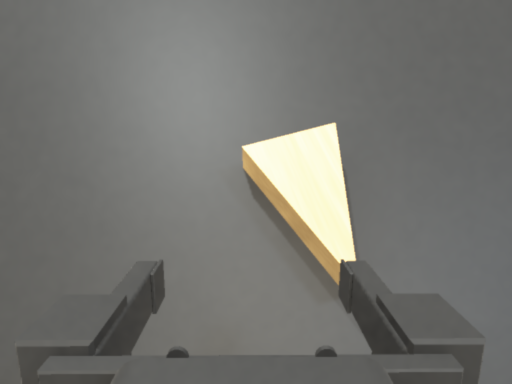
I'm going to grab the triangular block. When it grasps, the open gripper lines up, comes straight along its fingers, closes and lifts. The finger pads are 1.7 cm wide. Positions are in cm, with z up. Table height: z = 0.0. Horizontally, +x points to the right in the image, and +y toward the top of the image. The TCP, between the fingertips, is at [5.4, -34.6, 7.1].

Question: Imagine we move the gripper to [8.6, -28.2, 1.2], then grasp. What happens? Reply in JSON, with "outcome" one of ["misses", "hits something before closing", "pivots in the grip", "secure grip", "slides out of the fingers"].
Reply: {"outcome": "secure grip"}

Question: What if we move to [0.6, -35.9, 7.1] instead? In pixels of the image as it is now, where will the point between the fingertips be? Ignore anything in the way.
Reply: [129, 309]

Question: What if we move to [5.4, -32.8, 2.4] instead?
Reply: [252, 266]

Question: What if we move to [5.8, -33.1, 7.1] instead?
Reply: [260, 243]

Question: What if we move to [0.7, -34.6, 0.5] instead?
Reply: [171, 305]

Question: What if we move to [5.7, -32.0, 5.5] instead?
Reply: [256, 232]

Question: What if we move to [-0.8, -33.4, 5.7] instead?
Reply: [118, 259]

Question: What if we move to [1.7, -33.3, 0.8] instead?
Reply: [189, 282]

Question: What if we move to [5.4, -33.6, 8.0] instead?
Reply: [252, 246]
